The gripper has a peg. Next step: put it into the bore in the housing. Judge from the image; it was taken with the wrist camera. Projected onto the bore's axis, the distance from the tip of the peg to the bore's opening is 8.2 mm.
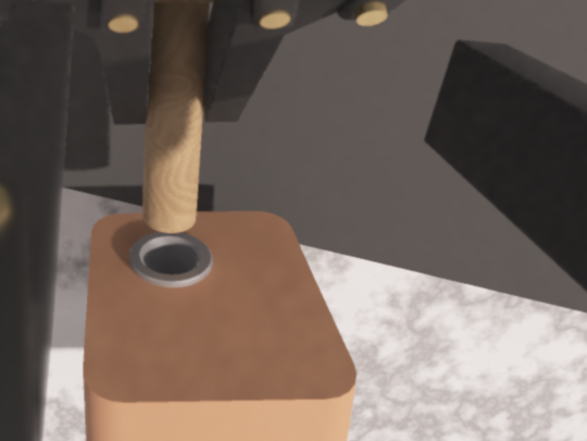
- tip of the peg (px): x=168, y=216
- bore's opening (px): x=170, y=254
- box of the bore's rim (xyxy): [143, 238, 198, 272]
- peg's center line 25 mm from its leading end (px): x=173, y=126
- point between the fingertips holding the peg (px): x=173, y=91
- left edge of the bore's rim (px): x=142, y=253
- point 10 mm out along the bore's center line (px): x=170, y=220
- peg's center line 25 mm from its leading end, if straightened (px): x=170, y=125
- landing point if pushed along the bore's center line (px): x=168, y=244
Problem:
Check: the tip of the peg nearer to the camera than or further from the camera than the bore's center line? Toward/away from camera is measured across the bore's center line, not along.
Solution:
further
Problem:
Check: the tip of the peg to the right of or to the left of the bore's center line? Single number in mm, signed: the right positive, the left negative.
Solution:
0
